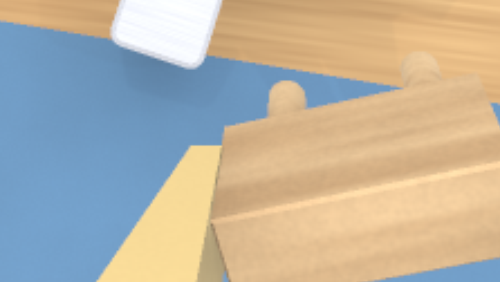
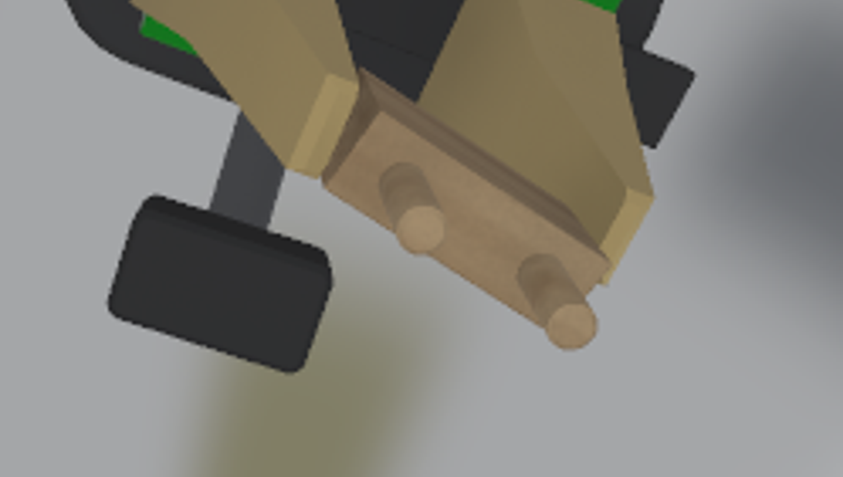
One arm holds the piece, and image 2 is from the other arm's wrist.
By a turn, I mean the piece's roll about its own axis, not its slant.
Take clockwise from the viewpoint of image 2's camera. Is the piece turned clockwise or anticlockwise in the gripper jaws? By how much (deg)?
Clockwise, 12°
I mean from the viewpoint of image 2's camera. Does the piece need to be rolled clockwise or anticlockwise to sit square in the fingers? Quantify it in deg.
Anticlockwise, 12°
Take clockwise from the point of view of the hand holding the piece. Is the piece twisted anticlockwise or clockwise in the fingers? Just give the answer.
Anticlockwise
